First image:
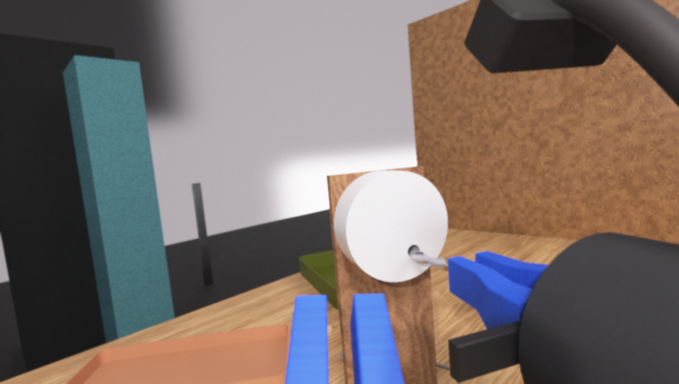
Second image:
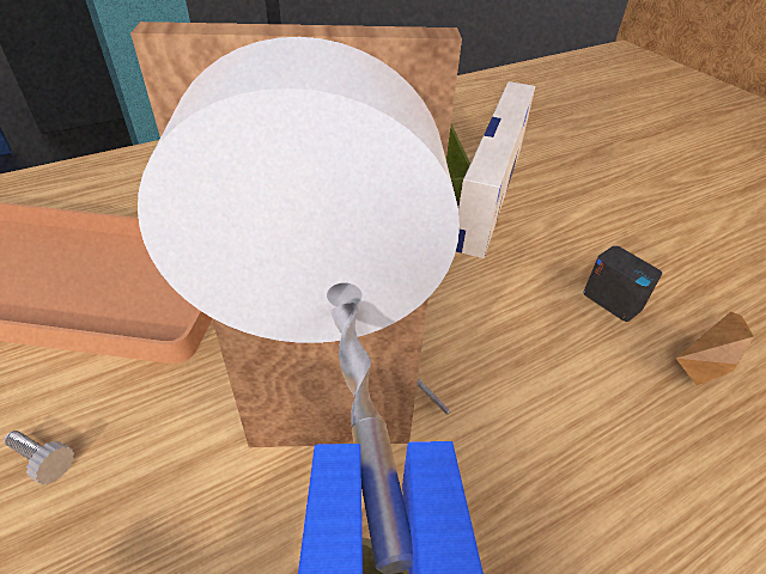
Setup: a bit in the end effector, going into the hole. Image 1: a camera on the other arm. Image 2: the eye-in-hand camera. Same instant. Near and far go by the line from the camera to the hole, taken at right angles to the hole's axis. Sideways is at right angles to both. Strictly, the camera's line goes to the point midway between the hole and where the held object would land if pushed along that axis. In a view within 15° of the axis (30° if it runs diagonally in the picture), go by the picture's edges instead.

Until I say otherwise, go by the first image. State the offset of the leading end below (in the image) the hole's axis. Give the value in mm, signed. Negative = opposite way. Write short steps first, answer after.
Leading end at [415, 255], hole at [413, 251]
Gap along the axis ≈ 3.0 mm
Pushed straight in, it lands at [413, 254]
Its miss has a component of 2.7 px down in the image
Scale that way ≈ 1.33 px/mm
Offset = 2.7 / 1.33 = 2.0 mm
=> 2.0
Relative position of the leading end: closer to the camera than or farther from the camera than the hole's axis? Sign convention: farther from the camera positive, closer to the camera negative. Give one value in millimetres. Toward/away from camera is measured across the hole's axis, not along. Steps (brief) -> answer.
The first image: leading end at [415, 255], hole at [413, 251]
The second image: leading end at [344, 308], hole at [344, 295]
Let g be the gap along the axis, d the offset away from the first image's camera, and s the offset downward in the first image
s ≈ 2.0 mm
In the first image it looks 2.6 mm out along the axis: 0.53 g + 0.85 d - 0.01 s = 2.6
In the second image it looks 0.0 mm across the axis (right is positive): 0.87 d - 0.5 s = 0.0
Solving: g = 3.1 mm, d = 1.1 mm
=> 1.1
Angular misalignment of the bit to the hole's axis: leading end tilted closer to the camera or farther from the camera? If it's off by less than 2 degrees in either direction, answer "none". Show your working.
If it were straight, the bit would be seen about 32° from end-on
It's seen about 40° from end-on
Its back end leans 40 - 32 = 8° farther from the camera, so its leading end points closer to the camera
=> Closer
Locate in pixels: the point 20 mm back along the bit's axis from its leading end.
[434, 261]
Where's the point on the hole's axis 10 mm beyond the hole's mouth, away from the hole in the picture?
[420, 254]
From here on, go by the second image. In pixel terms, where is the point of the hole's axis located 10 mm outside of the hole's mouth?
[344, 320]
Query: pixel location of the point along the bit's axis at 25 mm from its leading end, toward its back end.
[358, 376]
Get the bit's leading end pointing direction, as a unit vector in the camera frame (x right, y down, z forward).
[-0.20, -0.68, 0.70]
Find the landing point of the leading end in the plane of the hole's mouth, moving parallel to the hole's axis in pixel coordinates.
[344, 301]
